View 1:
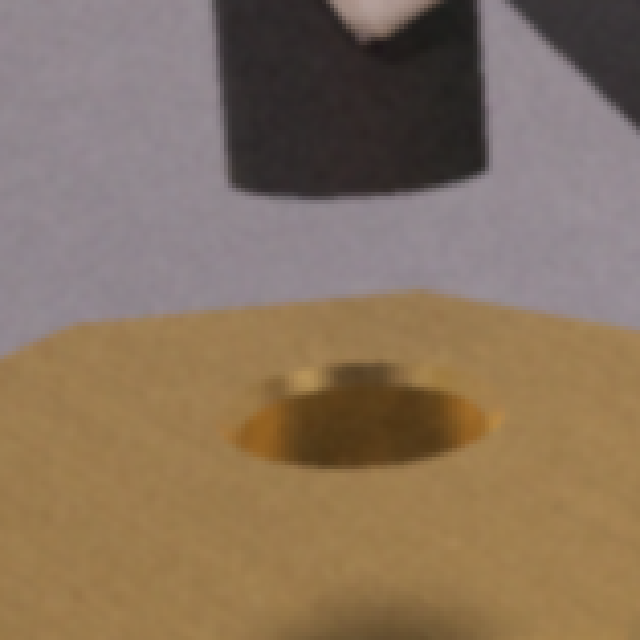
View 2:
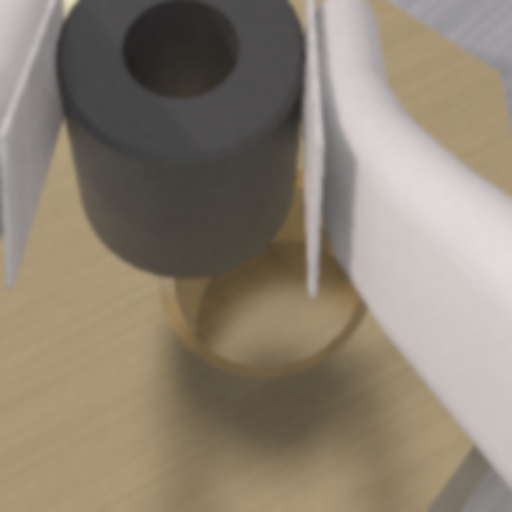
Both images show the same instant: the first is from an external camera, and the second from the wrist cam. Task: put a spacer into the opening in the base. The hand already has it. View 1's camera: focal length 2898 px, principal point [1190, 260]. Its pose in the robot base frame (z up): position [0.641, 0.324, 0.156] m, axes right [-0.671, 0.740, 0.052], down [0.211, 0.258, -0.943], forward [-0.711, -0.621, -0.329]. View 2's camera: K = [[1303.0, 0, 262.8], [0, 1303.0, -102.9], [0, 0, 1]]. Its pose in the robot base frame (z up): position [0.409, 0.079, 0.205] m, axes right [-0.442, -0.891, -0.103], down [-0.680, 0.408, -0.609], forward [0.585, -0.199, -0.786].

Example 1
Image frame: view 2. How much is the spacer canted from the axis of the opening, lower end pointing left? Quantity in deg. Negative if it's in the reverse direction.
7

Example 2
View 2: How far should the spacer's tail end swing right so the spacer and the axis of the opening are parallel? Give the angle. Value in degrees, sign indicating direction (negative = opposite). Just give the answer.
-7

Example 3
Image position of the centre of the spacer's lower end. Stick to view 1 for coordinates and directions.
[360, 172]

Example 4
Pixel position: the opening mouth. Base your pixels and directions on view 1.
[363, 412]

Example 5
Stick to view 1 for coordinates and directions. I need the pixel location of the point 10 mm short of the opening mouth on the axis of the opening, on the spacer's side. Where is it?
[359, 327]

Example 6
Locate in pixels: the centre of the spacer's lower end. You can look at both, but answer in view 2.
[188, 174]

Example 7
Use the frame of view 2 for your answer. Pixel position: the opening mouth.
[266, 265]

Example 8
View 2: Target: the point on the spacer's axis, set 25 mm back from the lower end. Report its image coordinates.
[182, 66]

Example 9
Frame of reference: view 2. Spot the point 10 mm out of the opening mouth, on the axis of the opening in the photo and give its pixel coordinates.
[259, 236]

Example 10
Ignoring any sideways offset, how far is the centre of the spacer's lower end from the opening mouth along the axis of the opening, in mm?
29.7 mm

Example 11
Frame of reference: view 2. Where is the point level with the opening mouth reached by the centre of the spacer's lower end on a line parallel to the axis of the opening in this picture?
[219, 268]

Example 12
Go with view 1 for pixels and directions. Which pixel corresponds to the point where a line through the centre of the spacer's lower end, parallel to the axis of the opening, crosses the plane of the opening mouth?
[372, 435]

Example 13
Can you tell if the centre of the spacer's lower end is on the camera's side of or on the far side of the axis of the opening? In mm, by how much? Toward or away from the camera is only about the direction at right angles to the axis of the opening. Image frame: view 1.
Camera's side, 6.5 mm

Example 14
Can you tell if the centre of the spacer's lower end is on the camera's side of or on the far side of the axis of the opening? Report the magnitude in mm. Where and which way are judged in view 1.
Camera's side, 6.5 mm
